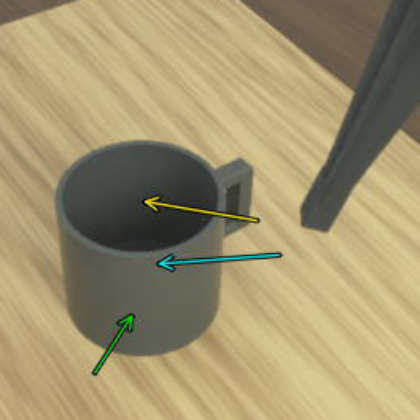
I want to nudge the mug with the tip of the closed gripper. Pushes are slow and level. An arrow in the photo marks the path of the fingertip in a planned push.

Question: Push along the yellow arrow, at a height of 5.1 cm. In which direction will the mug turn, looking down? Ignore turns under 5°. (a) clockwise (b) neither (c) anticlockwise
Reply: c
